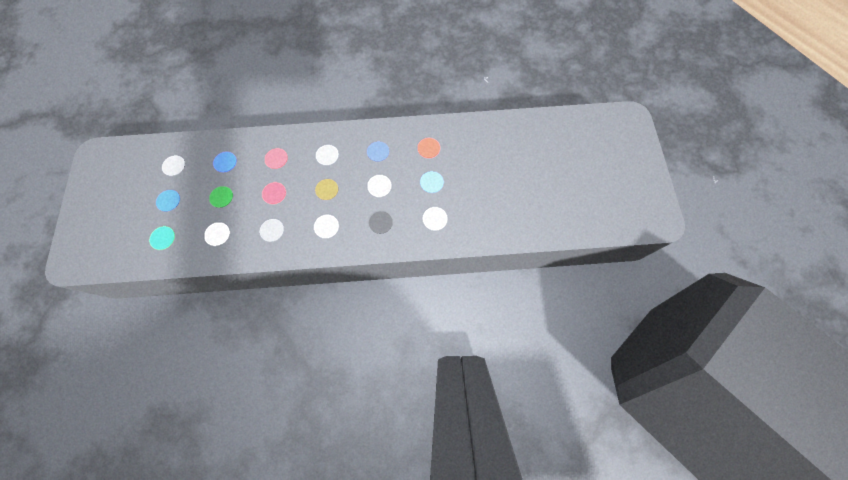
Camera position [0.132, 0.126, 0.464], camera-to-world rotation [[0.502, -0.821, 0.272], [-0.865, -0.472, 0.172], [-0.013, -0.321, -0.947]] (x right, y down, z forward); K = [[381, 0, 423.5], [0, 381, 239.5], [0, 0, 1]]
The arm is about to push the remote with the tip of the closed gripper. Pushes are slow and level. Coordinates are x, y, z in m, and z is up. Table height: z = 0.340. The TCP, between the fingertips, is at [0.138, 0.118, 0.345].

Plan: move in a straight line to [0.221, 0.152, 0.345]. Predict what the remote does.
It slides, and turns counterclockwise by about 35° (seen from above).
